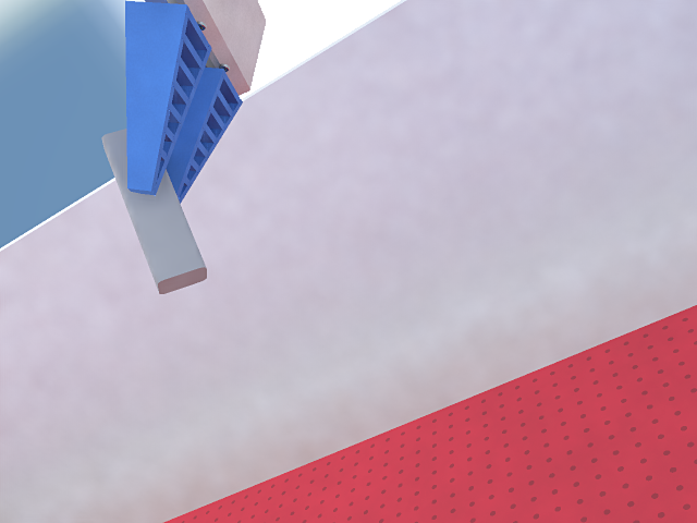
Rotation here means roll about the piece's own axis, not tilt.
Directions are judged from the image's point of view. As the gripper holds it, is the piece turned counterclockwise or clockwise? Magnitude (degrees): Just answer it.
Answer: 19 degrees clockwise
